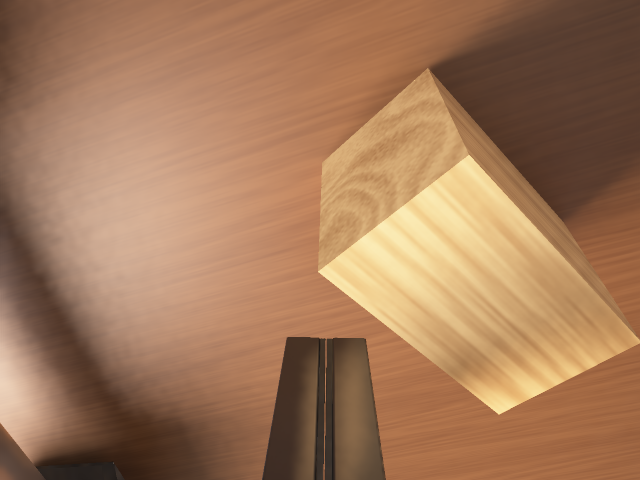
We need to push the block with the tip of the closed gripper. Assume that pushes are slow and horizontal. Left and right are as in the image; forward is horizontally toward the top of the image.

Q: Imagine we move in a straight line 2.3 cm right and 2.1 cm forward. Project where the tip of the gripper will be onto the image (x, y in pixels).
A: (448, 278)

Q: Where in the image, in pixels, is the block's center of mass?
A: (463, 242)

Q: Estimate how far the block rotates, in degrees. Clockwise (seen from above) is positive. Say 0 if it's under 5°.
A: -28
